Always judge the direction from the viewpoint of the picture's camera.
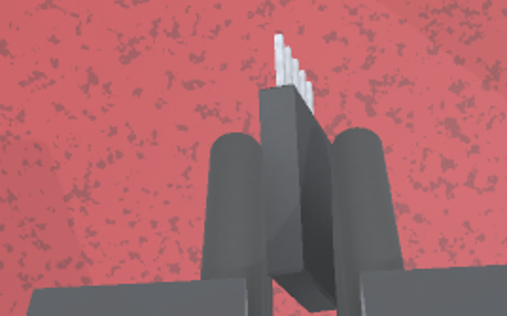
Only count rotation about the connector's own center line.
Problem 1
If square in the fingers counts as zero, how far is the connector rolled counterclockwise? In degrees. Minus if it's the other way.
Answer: 15
